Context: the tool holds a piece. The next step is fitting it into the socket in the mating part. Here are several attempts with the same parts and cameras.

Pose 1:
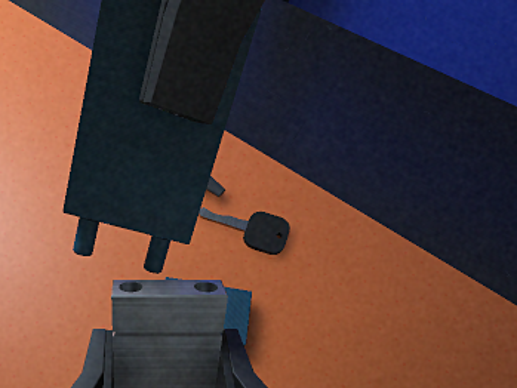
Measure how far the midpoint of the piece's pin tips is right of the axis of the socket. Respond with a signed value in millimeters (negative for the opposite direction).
-14.2

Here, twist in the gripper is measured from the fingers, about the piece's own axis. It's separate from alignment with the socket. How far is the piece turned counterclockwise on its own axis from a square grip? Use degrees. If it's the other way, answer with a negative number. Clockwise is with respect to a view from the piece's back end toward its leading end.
-23

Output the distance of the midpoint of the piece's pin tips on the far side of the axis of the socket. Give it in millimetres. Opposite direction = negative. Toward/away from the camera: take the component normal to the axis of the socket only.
8.3

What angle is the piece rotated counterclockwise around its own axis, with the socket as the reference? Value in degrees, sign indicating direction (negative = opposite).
1

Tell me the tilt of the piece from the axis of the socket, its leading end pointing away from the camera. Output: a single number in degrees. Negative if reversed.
-11

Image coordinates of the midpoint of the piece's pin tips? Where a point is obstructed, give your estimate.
(117, 262)

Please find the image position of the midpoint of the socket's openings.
(168, 286)

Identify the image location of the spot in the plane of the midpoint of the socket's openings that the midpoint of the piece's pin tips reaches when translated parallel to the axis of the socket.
(117, 273)

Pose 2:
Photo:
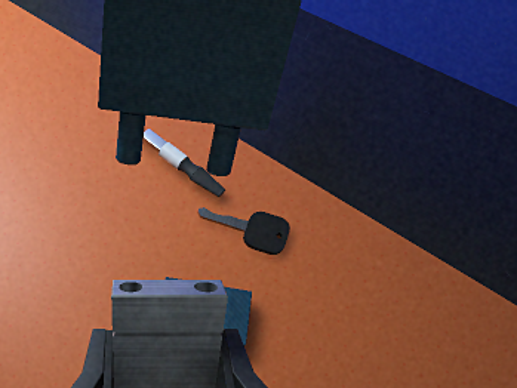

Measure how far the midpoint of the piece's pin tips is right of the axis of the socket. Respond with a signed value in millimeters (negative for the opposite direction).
-0.4

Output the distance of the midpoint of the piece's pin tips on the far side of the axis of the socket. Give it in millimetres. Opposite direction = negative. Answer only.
-3.7

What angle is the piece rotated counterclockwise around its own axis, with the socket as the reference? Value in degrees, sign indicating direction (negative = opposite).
-1

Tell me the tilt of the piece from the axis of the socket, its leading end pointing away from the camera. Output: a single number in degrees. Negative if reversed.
0

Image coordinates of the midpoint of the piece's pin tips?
(173, 168)

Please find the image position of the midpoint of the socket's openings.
(168, 286)

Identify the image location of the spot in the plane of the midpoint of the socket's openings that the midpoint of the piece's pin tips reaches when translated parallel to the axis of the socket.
(166, 292)

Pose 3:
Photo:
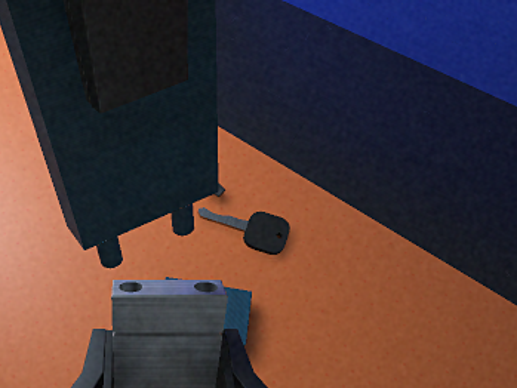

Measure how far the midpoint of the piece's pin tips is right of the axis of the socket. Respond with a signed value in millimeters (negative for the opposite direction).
-5.6

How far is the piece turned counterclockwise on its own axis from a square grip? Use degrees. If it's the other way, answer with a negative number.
0

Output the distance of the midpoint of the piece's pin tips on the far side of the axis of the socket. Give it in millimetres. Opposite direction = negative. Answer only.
-2.4

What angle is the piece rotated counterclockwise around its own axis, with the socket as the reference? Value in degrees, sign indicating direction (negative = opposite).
24

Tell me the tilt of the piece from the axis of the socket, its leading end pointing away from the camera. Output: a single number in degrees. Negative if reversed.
17

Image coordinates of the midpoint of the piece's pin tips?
(148, 246)

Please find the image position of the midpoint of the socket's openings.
(168, 286)

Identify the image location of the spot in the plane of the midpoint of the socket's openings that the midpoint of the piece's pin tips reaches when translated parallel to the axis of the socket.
(147, 290)

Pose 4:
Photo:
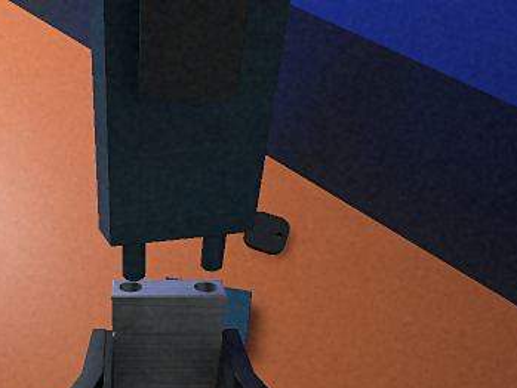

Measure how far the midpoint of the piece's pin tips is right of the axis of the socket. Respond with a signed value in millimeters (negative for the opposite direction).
1.1

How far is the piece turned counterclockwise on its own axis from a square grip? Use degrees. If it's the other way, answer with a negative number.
16

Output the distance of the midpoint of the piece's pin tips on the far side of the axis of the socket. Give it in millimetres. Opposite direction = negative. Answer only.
-7.4

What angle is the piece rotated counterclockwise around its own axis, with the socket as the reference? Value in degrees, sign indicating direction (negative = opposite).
16

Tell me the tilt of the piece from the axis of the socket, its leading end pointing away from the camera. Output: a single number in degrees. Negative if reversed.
0

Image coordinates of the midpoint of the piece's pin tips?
(173, 272)

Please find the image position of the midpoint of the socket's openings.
(168, 286)

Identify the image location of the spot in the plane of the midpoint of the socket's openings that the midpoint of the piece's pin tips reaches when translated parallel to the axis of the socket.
(171, 299)
